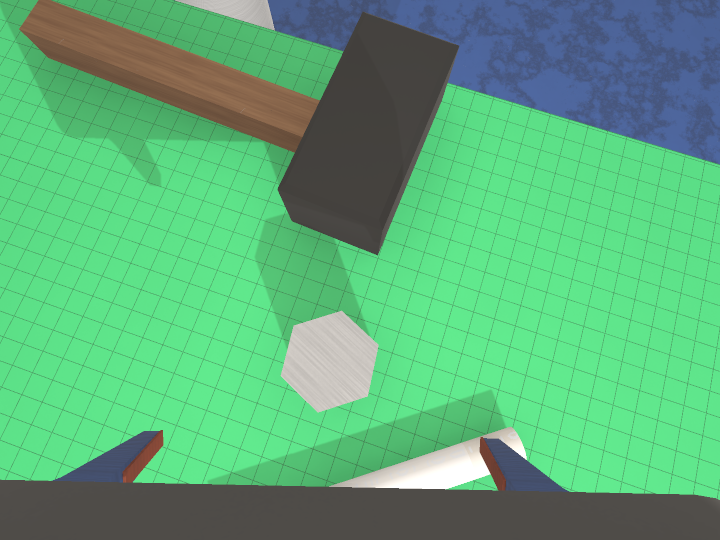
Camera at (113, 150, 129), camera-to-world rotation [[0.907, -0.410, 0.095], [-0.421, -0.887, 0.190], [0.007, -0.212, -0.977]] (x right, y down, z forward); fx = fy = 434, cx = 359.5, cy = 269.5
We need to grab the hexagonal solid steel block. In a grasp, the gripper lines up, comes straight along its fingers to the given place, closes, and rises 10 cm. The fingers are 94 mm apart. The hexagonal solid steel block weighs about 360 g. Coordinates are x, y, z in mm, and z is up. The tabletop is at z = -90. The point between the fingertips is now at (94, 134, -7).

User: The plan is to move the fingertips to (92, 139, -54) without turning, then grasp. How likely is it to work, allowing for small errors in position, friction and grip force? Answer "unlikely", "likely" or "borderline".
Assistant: unlikely

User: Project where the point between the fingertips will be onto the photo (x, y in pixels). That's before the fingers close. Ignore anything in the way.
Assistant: (321, 412)

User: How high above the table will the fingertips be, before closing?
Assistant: 36 mm
